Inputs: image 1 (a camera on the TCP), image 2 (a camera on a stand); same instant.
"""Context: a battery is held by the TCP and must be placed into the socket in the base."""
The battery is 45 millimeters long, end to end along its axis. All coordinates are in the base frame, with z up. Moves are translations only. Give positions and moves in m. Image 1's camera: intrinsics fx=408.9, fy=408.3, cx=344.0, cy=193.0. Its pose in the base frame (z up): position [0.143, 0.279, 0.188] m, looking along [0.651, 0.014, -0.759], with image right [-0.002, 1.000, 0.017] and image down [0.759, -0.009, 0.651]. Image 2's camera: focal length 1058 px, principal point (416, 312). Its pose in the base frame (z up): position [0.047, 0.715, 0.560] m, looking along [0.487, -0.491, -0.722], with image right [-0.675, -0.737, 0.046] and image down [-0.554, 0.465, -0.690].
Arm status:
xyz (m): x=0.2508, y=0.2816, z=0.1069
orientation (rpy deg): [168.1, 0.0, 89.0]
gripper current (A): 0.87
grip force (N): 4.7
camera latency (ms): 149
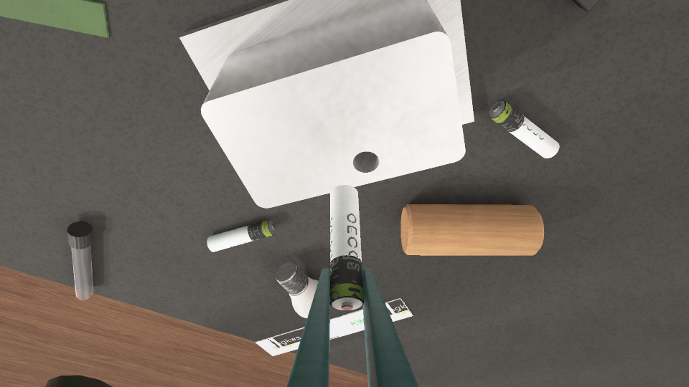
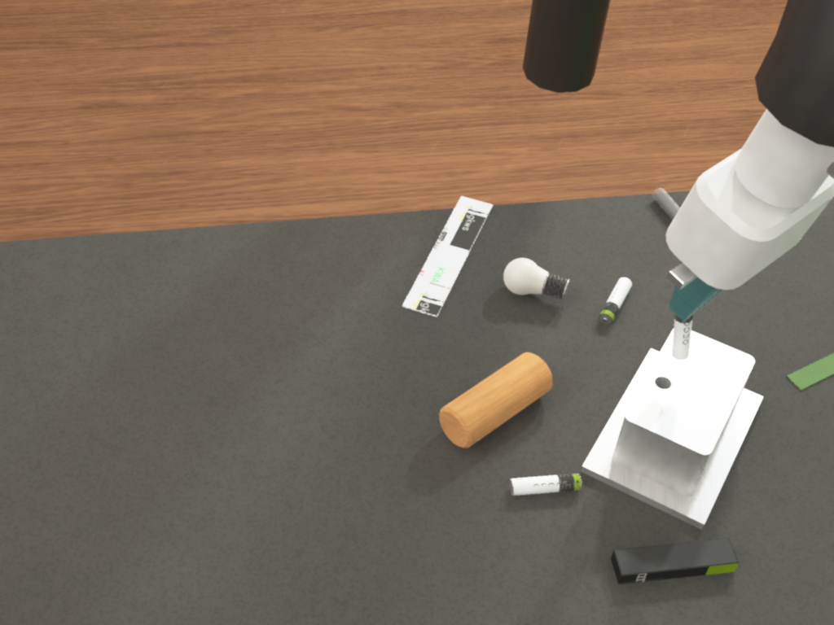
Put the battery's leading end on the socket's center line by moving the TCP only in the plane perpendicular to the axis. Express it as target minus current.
x=0.0006, y=0.0095, z=0.0000
